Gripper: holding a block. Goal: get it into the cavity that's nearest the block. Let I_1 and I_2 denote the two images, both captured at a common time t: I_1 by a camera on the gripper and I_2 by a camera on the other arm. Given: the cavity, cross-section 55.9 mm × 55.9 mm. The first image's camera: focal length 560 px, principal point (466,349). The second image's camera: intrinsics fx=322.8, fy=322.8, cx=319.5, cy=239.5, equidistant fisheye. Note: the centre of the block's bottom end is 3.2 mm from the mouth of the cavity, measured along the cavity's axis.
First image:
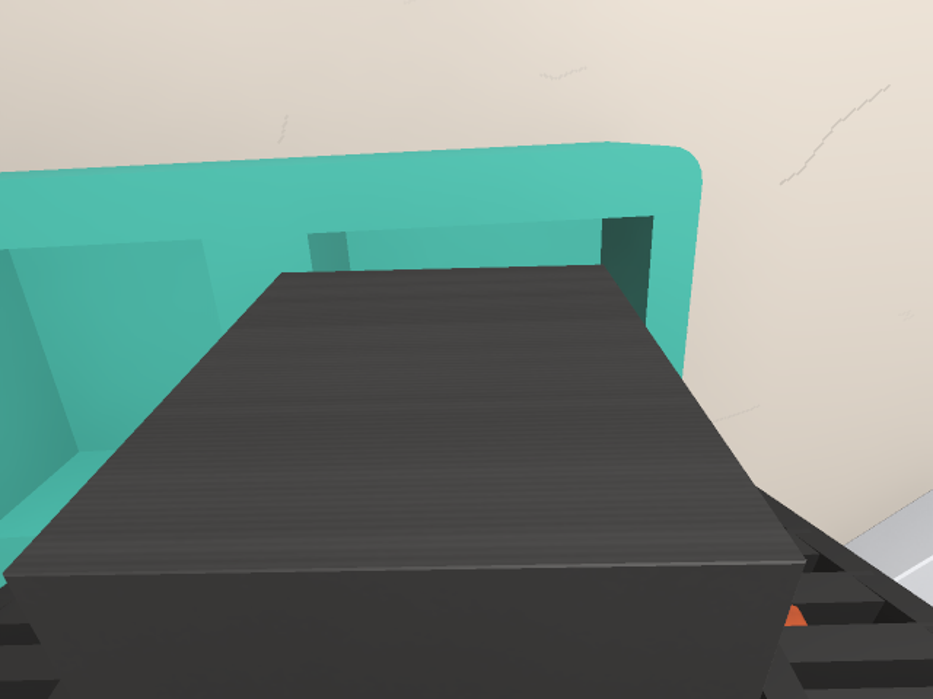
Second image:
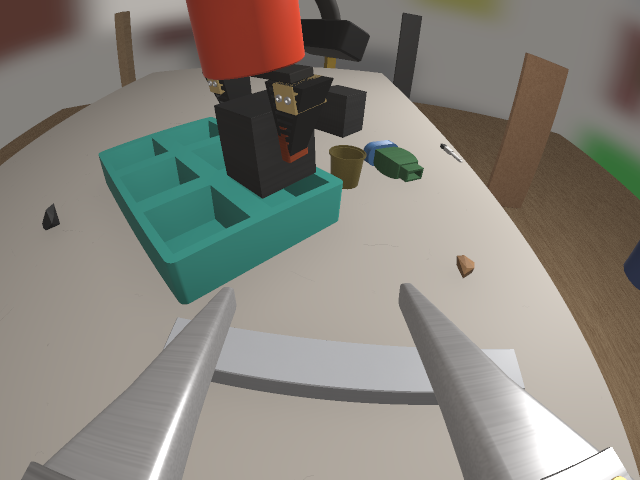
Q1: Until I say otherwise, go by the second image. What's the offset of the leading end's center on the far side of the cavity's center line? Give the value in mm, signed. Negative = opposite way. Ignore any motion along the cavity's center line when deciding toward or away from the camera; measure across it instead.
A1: 4.1
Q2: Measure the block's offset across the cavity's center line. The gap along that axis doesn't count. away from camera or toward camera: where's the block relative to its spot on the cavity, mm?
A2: away from camera, 4.1 mm
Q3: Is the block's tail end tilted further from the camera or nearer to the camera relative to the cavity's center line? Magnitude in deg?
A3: nearer, 1.4°
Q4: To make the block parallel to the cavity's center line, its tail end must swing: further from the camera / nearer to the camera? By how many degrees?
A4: further, 1.4°
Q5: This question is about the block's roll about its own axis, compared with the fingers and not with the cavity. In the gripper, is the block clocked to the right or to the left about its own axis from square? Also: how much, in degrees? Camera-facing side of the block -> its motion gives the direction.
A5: left, 0.9°
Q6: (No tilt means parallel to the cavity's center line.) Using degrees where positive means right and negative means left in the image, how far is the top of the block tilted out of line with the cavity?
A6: -5.3°
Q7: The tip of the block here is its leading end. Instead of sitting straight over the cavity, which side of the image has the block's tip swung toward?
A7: Right
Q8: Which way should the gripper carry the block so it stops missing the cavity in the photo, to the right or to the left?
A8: It should carry it to the right.
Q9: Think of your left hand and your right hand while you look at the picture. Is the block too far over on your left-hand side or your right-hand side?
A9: It's too far over on the left-hand side.
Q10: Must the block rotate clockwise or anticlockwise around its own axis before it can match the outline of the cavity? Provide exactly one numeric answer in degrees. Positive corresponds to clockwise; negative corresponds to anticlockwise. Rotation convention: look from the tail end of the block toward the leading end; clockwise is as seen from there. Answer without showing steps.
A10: -1.0
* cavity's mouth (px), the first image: (486,382)
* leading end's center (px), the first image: (448,404)
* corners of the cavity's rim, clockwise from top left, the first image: (307,233), (653,215), (632,502), (349,518)
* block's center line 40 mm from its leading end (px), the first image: (436,596)
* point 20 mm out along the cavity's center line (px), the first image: (495,439)
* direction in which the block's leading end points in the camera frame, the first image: [0.00, -0.45, 0.89]
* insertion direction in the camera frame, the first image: [-0.03, -0.36, 0.93]
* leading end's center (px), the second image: (270,173)
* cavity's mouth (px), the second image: (278,179)
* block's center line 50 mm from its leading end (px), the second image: (263,112)
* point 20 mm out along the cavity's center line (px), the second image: (278,155)
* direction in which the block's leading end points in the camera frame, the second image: [0.03, 0.75, 0.66]
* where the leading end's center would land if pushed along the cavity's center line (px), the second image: (270,177)
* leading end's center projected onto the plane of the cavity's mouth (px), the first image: (448,396)
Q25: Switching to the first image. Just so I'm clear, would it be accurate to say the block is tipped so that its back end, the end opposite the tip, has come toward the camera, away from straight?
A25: No
